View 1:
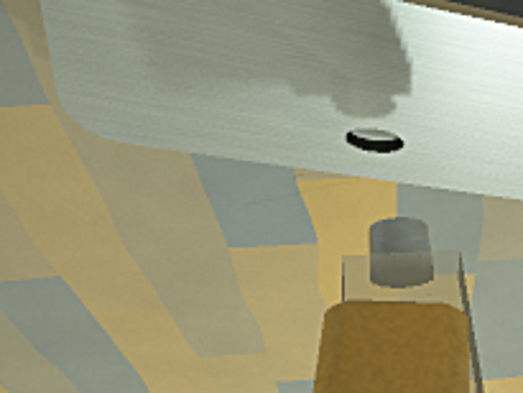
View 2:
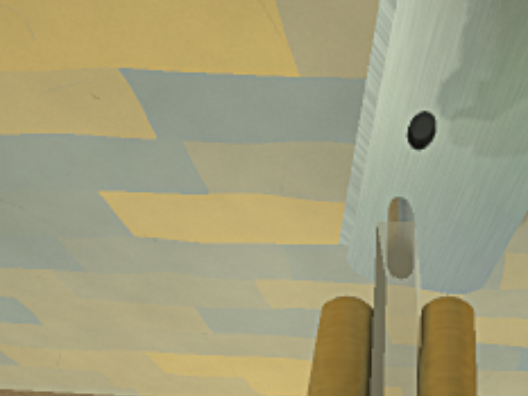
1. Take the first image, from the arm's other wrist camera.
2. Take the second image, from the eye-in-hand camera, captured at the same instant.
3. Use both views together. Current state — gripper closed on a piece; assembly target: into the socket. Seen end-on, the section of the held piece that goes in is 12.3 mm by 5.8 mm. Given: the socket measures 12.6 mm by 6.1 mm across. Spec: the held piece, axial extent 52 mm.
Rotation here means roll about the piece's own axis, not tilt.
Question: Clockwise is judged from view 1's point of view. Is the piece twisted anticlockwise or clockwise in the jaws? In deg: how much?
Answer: 0.0 degrees
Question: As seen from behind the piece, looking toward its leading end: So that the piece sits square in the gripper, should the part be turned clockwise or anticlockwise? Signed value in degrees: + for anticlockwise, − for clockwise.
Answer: 0.0
